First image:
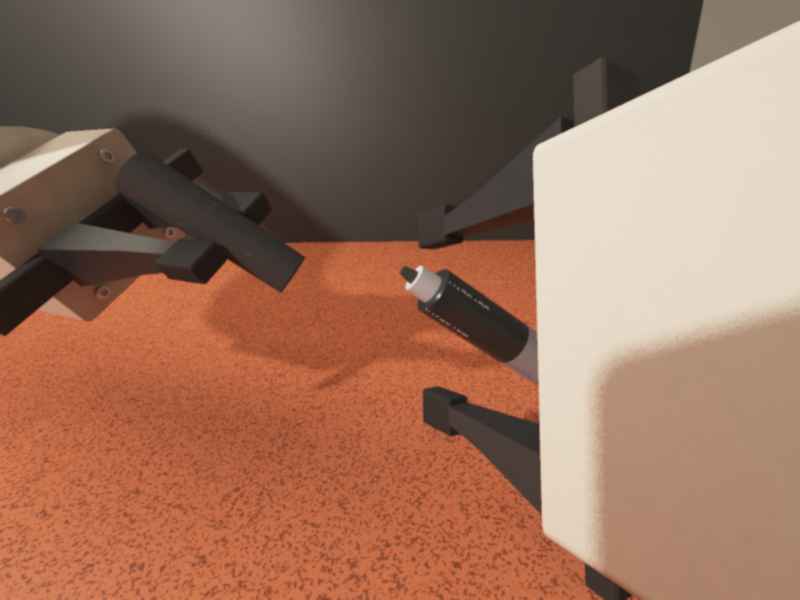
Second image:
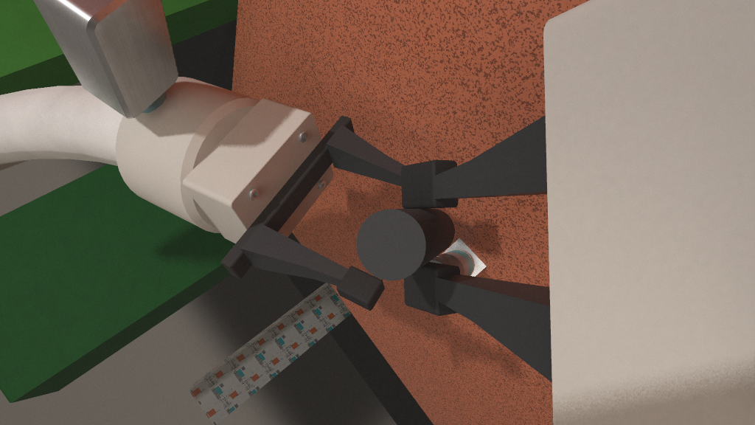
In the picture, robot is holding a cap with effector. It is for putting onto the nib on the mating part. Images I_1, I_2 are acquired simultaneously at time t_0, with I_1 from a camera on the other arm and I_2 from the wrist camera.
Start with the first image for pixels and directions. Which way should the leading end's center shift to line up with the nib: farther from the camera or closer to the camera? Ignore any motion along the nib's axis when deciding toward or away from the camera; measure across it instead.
Farther
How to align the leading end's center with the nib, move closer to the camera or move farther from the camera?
Farther
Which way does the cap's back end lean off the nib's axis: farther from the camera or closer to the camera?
Farther
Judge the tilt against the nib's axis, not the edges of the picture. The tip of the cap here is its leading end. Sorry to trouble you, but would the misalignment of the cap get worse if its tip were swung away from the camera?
No
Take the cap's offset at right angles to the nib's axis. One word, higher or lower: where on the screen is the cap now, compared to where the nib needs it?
lower
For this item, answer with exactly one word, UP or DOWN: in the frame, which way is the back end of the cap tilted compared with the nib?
UP
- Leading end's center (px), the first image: (293, 275)
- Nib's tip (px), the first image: (401, 269)
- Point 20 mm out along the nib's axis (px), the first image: (353, 237)
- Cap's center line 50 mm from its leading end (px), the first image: (135, 173)
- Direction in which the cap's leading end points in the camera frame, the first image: [0.80, 0.55, 0.25]
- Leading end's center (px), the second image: (431, 231)
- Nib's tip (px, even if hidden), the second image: (424, 285)
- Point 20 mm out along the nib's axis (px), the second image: (412, 292)
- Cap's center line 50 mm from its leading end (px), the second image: (390, 244)
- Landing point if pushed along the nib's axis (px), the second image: (446, 231)
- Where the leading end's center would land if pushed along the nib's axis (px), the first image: (372, 322)
